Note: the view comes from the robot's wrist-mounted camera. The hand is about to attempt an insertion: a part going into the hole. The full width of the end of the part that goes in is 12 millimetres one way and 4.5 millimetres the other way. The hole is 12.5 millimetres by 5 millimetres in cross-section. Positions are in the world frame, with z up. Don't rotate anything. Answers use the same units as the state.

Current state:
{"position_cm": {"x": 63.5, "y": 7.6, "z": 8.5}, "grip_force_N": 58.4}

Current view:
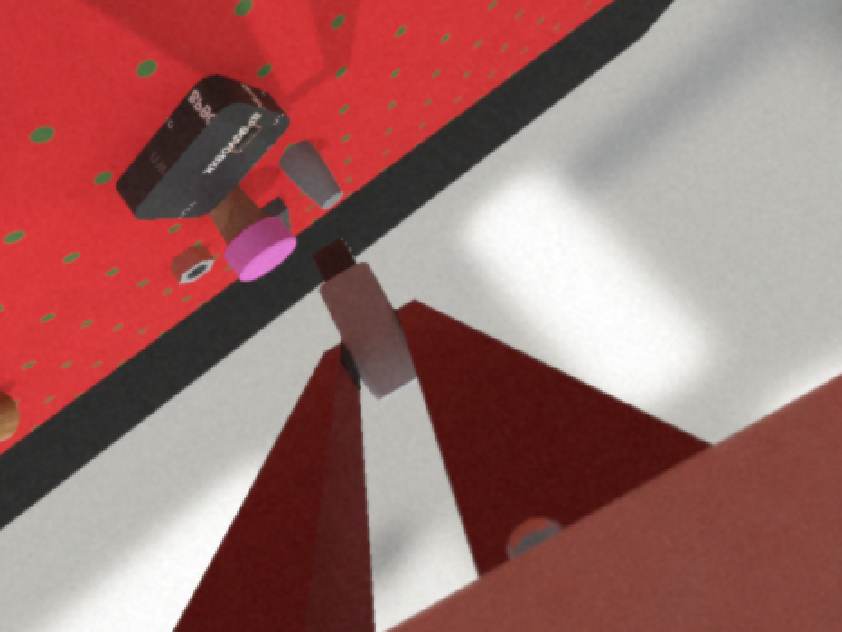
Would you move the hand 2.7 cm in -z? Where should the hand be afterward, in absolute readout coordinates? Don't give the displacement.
{"x": 63.5, "y": 7.6, "z": 5.8}
